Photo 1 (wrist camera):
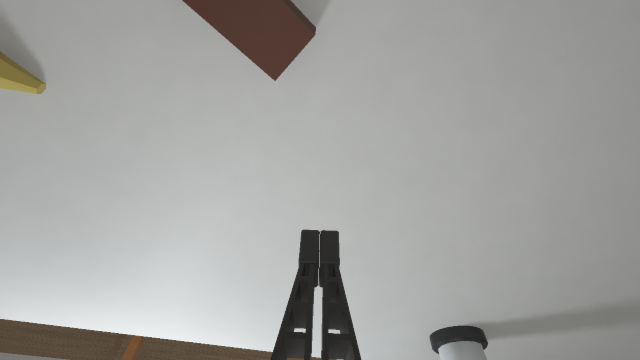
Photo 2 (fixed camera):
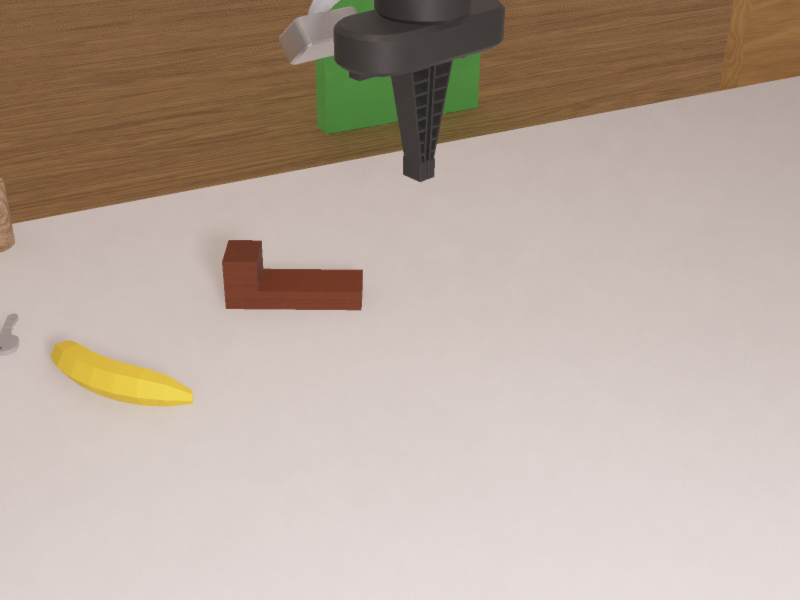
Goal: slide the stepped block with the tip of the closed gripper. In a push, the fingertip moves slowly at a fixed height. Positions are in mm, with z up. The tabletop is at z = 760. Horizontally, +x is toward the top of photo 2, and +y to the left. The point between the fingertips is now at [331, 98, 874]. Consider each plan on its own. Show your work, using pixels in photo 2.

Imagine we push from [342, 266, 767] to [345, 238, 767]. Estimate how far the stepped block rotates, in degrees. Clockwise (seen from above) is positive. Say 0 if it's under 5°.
Center of mass: [280, 282]
Path: [200, 294] to [236, 292]
The line of the push goes through the center of mass.
That leaves almost no lever to turn it.
Answer: 0

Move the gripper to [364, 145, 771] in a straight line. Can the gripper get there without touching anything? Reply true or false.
Path of the gripper's tip: [418, 175] to [356, 278]
Height above the table: 114 mm to 11 mm
After 112 mm, a finger hits the stepped block at [350, 269].
Answer: false

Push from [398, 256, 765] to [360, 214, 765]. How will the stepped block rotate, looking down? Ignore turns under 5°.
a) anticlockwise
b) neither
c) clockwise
Center of mass: [280, 282]
Path: [223, 262] to [269, 286]
The line of the push goes through the center of mass.
The fingertip meets that side 47° from head-on, so it slides along it, and the force ends up right of the center of mass.
That turns it counterclockwise.
Answer: a

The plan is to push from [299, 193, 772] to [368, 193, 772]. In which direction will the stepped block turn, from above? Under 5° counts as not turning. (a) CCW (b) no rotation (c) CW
Center of mass: [280, 282]
Path: [289, 318] to [296, 273]
Looking along the push, its line passes 11 mm right of the center of mass.
Pushing on the right turns it counterclockwise.
Answer: a

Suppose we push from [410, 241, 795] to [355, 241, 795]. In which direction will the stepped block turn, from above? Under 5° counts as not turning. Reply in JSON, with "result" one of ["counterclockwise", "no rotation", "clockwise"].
Center of mass: [280, 282]
Path: [241, 223] to [232, 255]
Looking along the push, its line passes 37 mm right of the center of mass.
Pushing on the right turns it counterclockwise.
Answer: {"result": "counterclockwise"}

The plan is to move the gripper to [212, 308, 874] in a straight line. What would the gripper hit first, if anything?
Path of the gripper's tip: [418, 175] to [85, 249]
Height above the table: 114 mm to 114 mm
Nothing is in the way.
Answer: Nothing

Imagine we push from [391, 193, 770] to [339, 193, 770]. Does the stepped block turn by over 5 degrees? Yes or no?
Center of mass: [280, 282]
Path: [299, 261] to [294, 293]
Looking along the push, its line passes 11 mm left of the center of mass.
Pushing on the left turns it clockwise.
Answer: Yes

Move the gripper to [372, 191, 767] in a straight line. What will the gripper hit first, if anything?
Path of the gripper's tip: [418, 175] to [299, 276]
Height above the table: 114 mm to 7 mm
After 136 mm, a finger hits the stepped block at [316, 272].
Answer: The stepped block
